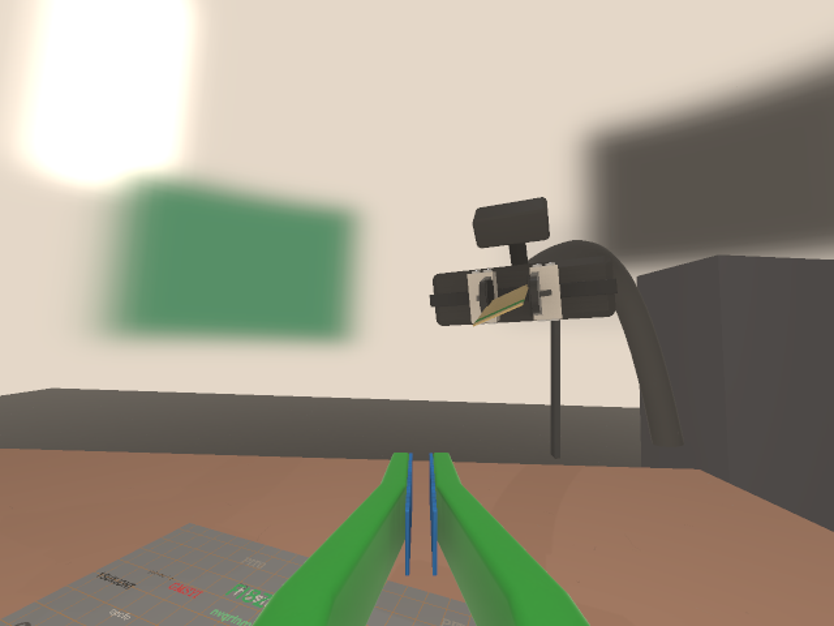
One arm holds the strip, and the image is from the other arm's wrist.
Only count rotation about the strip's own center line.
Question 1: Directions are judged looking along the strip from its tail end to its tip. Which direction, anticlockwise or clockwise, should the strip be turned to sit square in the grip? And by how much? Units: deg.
anticlockwise, 20.6°
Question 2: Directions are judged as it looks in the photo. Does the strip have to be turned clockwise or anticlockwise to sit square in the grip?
clockwise
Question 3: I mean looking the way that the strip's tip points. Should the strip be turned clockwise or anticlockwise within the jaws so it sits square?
anticlockwise
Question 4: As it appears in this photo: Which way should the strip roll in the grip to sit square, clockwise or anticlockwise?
clockwise
